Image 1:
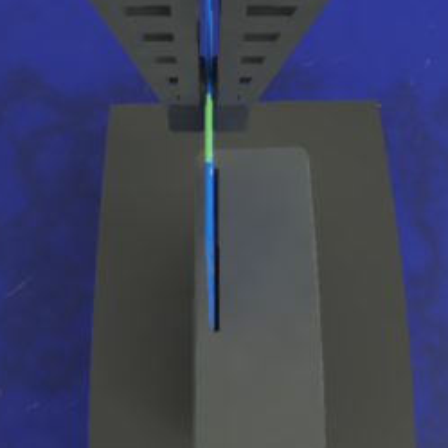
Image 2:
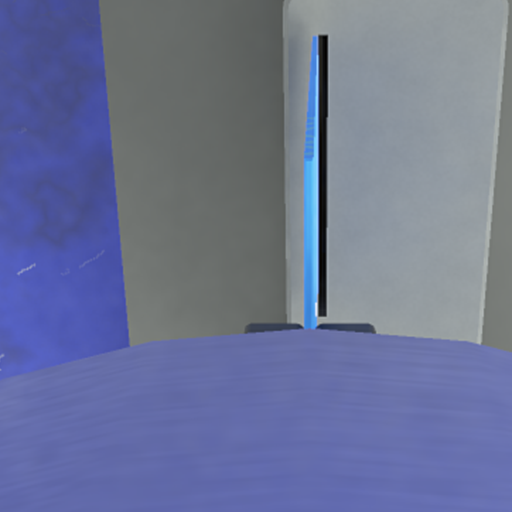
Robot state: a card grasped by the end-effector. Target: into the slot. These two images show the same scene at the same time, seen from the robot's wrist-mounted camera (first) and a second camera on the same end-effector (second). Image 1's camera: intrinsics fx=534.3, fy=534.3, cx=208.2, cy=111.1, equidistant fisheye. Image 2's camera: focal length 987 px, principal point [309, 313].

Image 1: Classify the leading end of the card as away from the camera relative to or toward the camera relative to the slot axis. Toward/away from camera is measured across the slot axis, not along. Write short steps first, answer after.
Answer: Image 1: tip at [211, 242], slot at [216, 247]
Image 2: tip at [314, 187], slot at [322, 184]
Let g be the gap along the axis, d the offset away from image 1's camera, and s the offset to the right in image 1
s ≈ -1.3 mm
In image 1 it looks 1.4 mm out along the axis: 0.26 g + 0.97 d + 0.01 s = 1.4
In image 2 it looks 0.6 mm out along the axis: 0.31 g - 0.94 d - 0.13 s = 0.6
Solving: g = 3.2 mm, d = 0.6 mm
Final answer: Away
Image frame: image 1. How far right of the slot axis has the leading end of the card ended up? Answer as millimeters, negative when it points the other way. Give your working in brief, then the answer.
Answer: Tip at [211, 242], slot at [216, 247]
Gap along the axis ≈ 3.1 mm
Pushed straight in, it lands at [212, 245]
Its miss has a component of 4.2 px left
Scale that way ≈ 3.15 px/mm
Offset = 4.2 / 3.15 = 1.3 mm
Final answer: -1.3
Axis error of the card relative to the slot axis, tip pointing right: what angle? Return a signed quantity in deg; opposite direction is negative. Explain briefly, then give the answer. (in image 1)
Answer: Tip at [211, 242]
50 mm back along its center line: [210, 175]
If it were straight, that would be at [205, 183]
The difference has a component of 5.3 px right
At about 4.4 px/mm, that's 5.3 / 4.4 = 1.2 mm
Its back end leans asin(1.2 / 50) = 1° that way, so its tip points left
Final answer: -1
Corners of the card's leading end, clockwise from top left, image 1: [210, 169], [212, 169], [213, 323], [210, 323]
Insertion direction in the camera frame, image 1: [0.03, 0.49, 0.87]
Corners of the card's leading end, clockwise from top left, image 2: [312, 44], [317, 44], [317, 315], [312, 315]
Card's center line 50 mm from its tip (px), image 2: [312, 287]
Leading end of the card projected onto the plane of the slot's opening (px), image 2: [315, 182]
